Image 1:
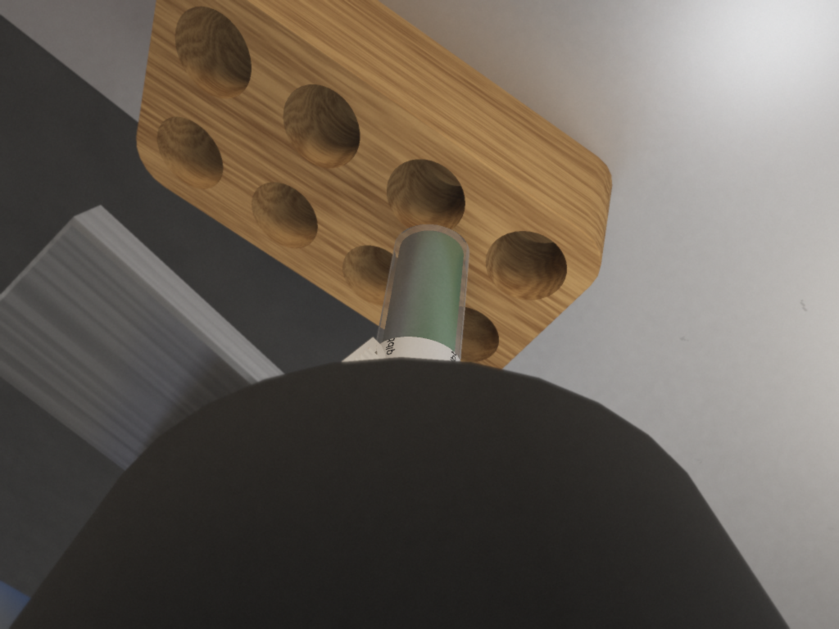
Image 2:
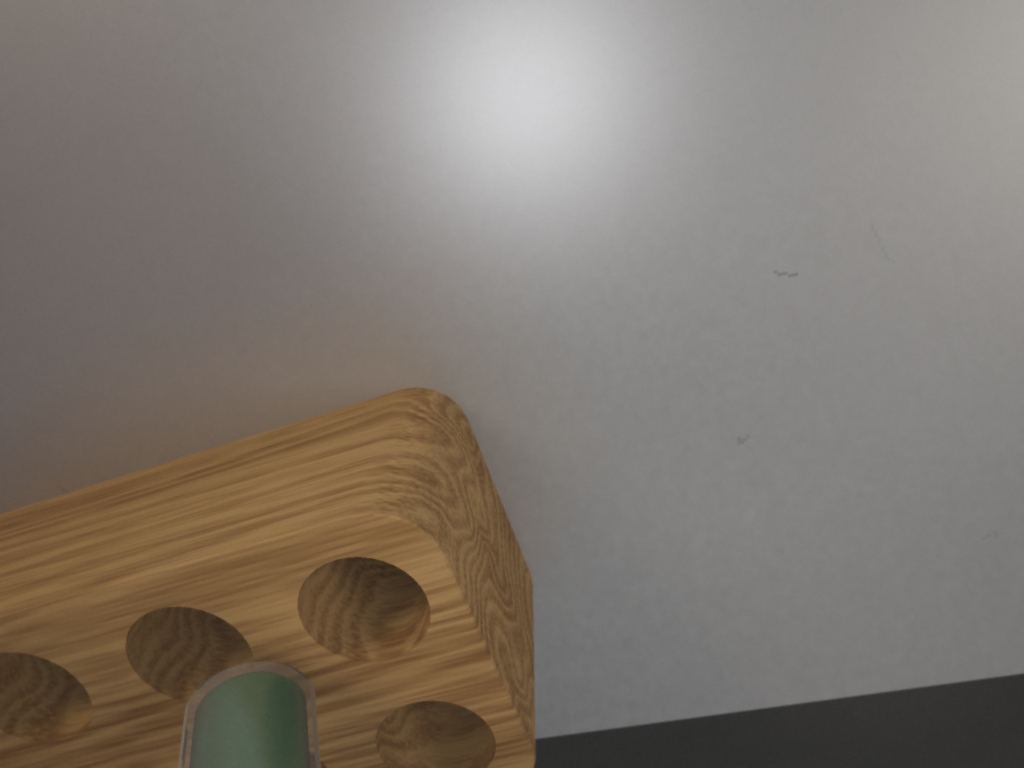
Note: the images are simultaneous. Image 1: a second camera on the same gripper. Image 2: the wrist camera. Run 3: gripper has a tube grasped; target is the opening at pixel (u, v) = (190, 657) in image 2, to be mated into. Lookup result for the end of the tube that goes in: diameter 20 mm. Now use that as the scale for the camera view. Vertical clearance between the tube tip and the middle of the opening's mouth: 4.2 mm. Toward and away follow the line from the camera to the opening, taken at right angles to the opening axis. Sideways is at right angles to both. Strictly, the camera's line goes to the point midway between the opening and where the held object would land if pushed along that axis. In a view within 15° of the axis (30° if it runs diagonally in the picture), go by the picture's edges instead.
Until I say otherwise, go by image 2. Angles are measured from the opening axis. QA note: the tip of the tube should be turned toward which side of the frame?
Right
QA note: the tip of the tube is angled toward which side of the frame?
Left
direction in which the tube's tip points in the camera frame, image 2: [-0.31, -0.41, 0.86]
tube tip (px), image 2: (251, 703)
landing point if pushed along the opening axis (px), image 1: (436, 240)
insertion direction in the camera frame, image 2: [0.02, -0.40, 0.92]
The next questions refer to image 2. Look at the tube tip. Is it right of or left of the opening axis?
right
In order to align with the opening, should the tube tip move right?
no
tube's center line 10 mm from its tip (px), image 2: (250, 756)
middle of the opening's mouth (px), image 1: (425, 198)
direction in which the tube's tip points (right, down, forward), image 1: [0.12, -0.81, 0.58]
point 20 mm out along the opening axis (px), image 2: (125, 766)
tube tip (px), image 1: (432, 248)
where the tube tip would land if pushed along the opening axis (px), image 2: (261, 682)
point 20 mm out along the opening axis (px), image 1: (398, 236)
